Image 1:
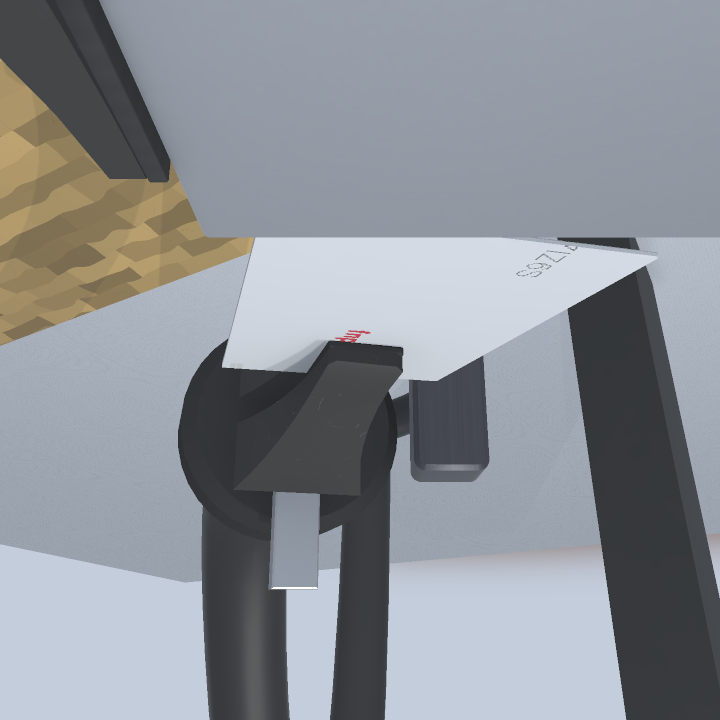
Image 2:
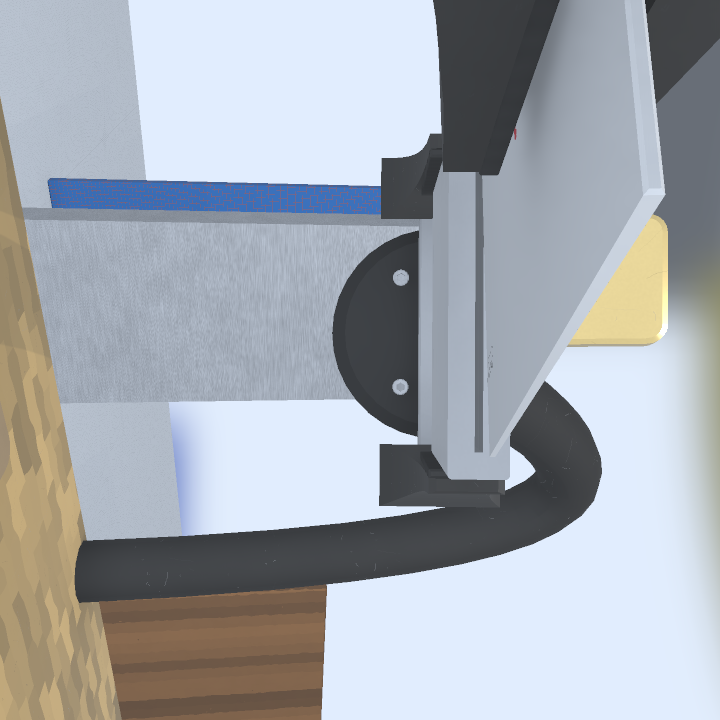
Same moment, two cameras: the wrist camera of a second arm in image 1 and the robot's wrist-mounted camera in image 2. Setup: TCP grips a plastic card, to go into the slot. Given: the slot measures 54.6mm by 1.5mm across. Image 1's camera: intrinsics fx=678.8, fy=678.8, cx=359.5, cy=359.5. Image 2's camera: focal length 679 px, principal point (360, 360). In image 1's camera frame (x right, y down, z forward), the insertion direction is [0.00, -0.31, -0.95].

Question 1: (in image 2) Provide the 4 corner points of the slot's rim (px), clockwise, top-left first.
(475, 165), (484, 165), (483, 448), (474, 448)
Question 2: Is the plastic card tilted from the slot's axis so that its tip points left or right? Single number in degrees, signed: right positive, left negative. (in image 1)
15
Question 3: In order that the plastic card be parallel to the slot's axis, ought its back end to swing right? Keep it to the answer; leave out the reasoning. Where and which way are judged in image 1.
yes
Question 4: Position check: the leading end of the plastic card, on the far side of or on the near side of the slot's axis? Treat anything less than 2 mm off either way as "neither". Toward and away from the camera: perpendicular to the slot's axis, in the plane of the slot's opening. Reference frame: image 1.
neither
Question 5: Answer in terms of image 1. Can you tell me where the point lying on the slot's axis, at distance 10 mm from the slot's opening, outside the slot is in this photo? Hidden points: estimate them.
(474, 234)
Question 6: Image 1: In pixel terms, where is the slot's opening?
(488, 192)
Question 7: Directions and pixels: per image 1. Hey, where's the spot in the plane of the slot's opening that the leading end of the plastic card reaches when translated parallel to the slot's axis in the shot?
(488, 193)
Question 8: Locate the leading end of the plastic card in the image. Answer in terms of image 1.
(475, 232)
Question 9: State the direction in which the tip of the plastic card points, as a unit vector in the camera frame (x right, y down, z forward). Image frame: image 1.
[0.25, -0.23, -0.94]
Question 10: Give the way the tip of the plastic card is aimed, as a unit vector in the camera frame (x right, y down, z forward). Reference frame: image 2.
[0.11, 0.27, 0.96]
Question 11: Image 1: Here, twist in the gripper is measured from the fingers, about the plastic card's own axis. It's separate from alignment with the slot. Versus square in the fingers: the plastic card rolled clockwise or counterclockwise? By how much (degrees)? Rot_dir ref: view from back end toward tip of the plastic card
clockwise, 1°
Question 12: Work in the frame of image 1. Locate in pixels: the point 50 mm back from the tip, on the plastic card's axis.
(371, 334)
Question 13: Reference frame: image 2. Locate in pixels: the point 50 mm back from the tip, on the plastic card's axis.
(523, 132)
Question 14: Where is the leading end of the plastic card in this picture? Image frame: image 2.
(488, 301)
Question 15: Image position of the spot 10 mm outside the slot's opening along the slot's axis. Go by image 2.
(487, 300)
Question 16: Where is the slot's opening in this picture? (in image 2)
(479, 306)
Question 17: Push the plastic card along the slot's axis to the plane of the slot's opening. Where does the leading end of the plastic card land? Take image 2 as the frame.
(480, 306)
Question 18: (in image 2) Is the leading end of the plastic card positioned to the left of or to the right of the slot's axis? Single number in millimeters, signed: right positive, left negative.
0.2
